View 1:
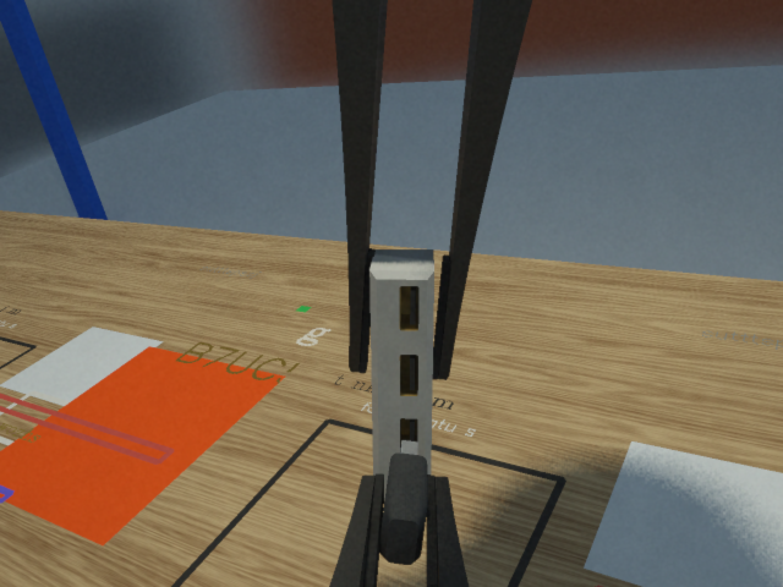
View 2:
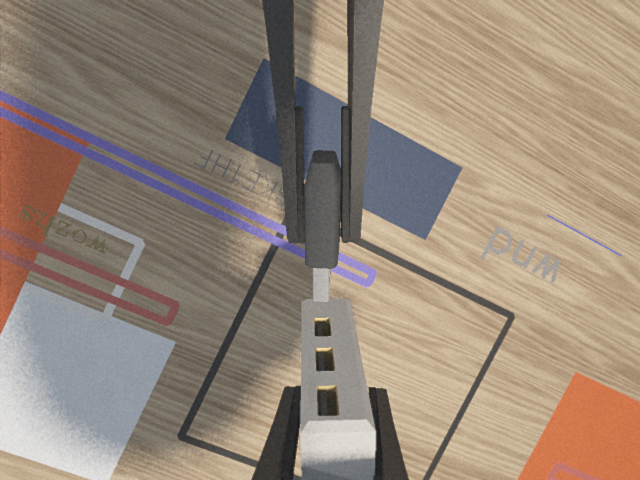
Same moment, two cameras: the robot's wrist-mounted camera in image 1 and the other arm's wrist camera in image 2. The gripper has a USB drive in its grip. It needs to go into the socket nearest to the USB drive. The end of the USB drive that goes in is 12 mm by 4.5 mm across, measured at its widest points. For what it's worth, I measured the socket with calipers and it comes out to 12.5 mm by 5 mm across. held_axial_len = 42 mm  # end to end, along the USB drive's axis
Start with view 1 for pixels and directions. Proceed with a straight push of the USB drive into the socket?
Not yet. Swing the USB drive's tail end 11° away from the viewer, pivoting on its tip. Roll it 6° anticlockwise, as seen from its tail end. Then push it straight in.

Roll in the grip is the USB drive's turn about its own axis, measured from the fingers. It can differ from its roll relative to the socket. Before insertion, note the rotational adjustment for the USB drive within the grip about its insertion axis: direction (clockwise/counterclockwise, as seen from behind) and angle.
Counterclockwise, 6°

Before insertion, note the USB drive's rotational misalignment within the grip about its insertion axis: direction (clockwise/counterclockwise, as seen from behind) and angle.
Clockwise, 6°
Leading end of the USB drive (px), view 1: (407, 462)
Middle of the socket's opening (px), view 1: (408, 438)
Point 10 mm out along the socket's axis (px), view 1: (408, 458)
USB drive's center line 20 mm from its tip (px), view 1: (405, 495)
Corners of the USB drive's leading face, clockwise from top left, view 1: (401, 439), (418, 441), (413, 484), (396, 482)
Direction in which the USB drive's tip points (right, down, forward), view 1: [0.04, -0.16, 0.99]
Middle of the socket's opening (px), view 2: (322, 326)
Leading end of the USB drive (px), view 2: (322, 290)
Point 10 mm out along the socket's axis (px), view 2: (322, 296)
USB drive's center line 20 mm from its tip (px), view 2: (322, 231)
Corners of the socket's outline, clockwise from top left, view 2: (314, 317), (329, 317), (331, 336), (314, 336)
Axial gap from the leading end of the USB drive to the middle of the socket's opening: 12 mm
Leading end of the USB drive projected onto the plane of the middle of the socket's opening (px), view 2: (322, 326)
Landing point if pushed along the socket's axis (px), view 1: (408, 438)
